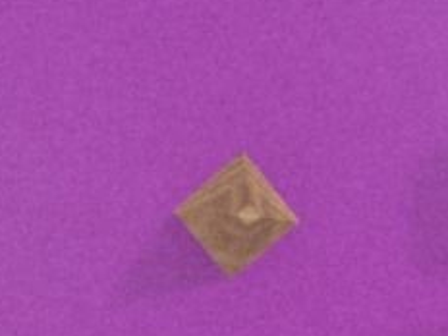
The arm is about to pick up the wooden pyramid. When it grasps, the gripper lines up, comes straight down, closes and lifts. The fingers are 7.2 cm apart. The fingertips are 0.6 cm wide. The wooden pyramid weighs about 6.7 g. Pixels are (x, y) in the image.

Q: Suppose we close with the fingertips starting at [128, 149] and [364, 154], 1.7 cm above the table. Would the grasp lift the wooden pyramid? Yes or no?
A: No
